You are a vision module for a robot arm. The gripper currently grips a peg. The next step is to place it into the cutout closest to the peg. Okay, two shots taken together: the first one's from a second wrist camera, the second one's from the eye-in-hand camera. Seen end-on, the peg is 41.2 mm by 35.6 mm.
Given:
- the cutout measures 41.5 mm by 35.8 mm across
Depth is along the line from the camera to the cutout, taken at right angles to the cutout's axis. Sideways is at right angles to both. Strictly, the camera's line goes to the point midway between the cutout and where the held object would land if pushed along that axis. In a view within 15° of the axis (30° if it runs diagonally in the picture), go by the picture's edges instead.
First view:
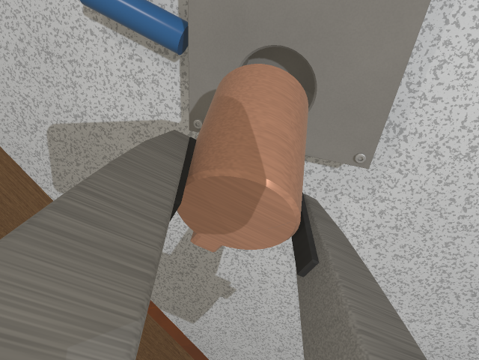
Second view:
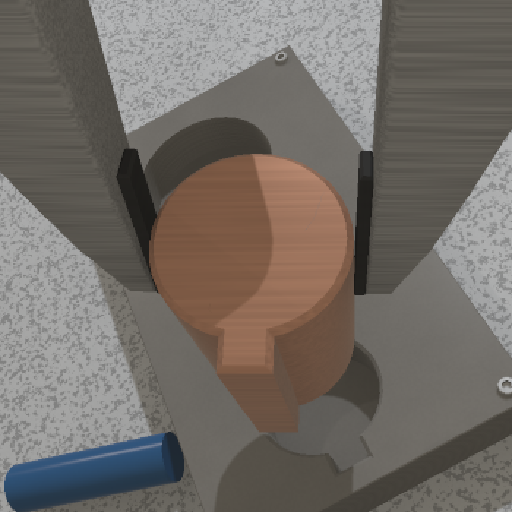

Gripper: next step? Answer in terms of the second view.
Tilt the peg's rear end 11.2 degrees left and 8.4 degrees up in the image, pivoting on its leading end. Turn it 26.8 degrees counterclockwise, as seen from its rear end. Shift the peg 1.3 mm right and 3.0 mm down in the image. Then guide it straight in.
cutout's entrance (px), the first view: (274,88)
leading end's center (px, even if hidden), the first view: (261,105)
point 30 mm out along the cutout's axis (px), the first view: (258,115)
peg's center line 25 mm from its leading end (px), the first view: (250,150)
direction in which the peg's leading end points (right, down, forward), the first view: [0.18, -0.73, 0.66]
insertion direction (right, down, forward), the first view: [0.28, -0.55, 0.79]
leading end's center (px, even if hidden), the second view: (282,338)
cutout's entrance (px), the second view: (316,392)
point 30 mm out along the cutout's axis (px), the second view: (285,346)
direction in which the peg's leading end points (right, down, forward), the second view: [0.05, 0.30, 0.95]
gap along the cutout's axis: 28.4 mm
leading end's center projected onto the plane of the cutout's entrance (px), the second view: (312,383)
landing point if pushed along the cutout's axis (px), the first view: (275,81)
